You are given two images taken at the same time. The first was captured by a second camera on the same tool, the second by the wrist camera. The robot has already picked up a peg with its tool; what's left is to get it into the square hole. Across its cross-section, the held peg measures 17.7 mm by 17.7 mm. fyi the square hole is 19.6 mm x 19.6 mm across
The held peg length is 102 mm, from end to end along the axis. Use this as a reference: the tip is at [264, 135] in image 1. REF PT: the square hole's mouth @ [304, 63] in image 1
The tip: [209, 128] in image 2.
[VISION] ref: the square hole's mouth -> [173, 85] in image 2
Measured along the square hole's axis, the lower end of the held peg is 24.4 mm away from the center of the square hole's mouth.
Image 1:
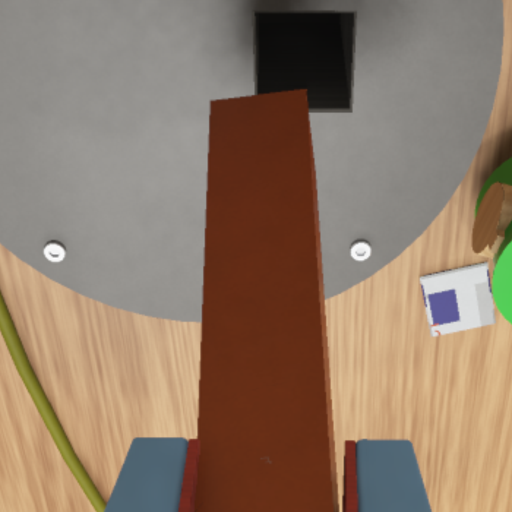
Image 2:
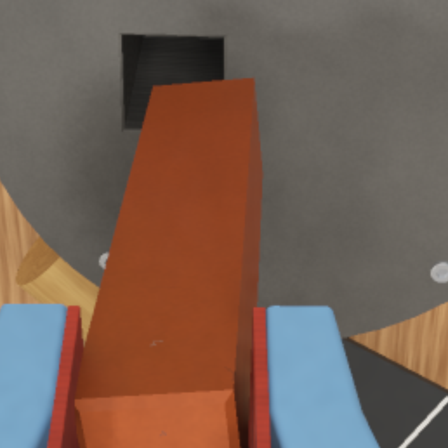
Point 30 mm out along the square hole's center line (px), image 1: [307, 132]
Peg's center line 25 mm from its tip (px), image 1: [266, 215]
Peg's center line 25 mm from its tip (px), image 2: [201, 185]
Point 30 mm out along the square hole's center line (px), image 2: [162, 158]
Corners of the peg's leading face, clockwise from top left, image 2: [160, 89], [249, 81], [256, 166], [171, 172]
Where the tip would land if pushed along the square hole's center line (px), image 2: [214, 70]
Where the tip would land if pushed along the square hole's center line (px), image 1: [265, 79]

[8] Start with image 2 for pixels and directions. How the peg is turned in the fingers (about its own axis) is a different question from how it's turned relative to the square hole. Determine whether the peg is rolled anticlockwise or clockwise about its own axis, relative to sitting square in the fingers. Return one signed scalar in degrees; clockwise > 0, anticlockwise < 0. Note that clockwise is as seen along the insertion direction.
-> -6

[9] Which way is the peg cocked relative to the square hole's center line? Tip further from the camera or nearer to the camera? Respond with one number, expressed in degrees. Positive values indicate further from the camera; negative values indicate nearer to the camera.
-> 5

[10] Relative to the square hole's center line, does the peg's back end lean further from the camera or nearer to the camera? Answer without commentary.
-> Nearer

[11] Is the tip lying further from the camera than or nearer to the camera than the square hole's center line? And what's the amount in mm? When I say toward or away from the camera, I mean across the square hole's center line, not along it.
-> 4 mm nearer

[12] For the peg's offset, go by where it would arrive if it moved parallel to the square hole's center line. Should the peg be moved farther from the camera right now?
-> Yes

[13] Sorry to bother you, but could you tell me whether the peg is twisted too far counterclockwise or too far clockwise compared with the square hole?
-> Counterclockwise

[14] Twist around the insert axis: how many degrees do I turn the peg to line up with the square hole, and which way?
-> 7°, clockwise

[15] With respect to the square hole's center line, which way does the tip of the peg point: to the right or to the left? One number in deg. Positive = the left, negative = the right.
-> -1

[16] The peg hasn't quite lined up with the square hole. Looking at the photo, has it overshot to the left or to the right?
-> It has overshot to the right.

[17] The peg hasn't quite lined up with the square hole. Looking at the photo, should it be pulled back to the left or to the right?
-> It should be pulled back to the left.

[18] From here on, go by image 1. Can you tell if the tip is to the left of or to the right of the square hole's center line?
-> Left

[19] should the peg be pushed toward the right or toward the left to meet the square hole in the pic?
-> toward the right

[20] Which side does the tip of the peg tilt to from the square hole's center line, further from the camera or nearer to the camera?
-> Nearer

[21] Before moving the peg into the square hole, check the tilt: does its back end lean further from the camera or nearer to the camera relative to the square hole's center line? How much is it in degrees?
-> 6° further

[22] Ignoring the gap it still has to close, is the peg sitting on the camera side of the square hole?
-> No

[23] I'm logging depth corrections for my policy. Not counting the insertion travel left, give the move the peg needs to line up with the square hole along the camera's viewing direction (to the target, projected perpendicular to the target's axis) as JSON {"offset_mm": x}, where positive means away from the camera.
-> {"offset_mm": -3}
